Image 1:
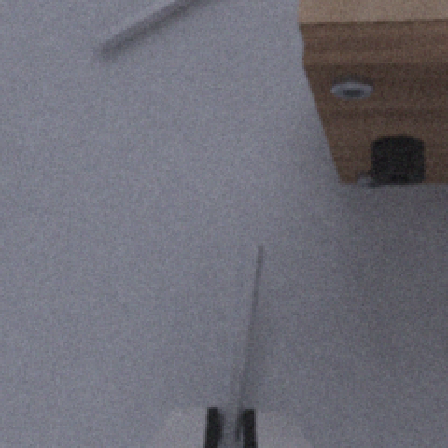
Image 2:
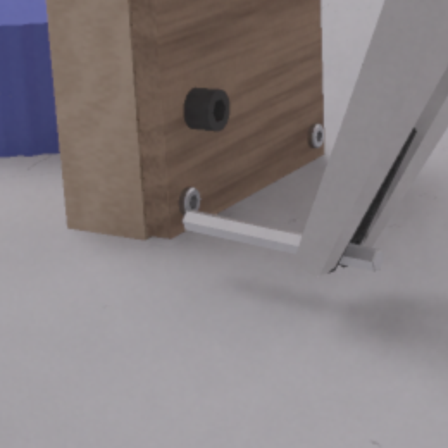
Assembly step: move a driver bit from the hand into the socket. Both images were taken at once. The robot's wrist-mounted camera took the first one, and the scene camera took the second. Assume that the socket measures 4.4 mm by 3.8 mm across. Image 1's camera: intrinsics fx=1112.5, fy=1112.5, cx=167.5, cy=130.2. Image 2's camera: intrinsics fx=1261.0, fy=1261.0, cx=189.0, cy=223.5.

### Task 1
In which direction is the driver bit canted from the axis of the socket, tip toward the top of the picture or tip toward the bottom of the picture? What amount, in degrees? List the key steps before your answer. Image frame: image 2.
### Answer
Tip at (188, 219)
30 mm back along its center line: (349, 254)
If it were straight, that would be at (357, 243)
The difference has a component of 11.0 px toward the bottom of the picture
At about 6.71 px/mm, that's 11.0 / 6.71 = 1.6 mm
Its rear end leans asin(1.6 / 30) = 3° that way, so its tip points toward the top of the picture
Answer: Up, 3°
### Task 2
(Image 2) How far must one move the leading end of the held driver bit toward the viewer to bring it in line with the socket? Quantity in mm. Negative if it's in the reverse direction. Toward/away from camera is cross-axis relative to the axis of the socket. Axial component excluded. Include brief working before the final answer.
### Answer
Image 2: tip at (188, 219), socket at (219, 110)
Image 1: tip at (253, 243), socket at (398, 178)
Let g be the gap along the axis, d the offset away from image 2's camera, and s the offset downward in image 2
s ≈ 18.9 mm
In image 2 it looks -3.4 mm out along the axis: 0.86 g + 0.51 d - 0.03 s = -3.4
In image 1 it looks -21.8 mm across the axis (right is positive): 0.96 d - 0.27 s = -21.8
Solving: g = 7.0 mm, d = -17.4 mm
Answer: -17.4
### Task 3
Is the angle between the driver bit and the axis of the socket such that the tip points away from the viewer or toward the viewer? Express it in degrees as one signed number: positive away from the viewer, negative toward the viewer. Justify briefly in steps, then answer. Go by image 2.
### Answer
If it were straight, the driver bit would be seen about 58° from end-on
It's seen about 54° from end-on
Its rear end leans 58 - 54 = 4° toward the viewer, so its tip points away from the viewer
Answer: 4
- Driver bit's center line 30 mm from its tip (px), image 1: (227, 443)
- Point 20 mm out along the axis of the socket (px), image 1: (397, 320)
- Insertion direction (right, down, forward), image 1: [0.07, -0.95, 0.31]
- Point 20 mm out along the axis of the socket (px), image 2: (321, 119)
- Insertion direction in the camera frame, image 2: [-0.84, -0.12, 0.53]
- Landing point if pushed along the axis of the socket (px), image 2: (153, 214)
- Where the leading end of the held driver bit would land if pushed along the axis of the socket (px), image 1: (255, 200)
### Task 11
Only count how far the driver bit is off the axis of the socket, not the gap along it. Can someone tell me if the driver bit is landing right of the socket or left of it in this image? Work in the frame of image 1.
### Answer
It's landing left of it.
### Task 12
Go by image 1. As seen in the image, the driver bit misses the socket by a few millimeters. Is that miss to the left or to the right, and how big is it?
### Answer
To the left, 20.8 mm
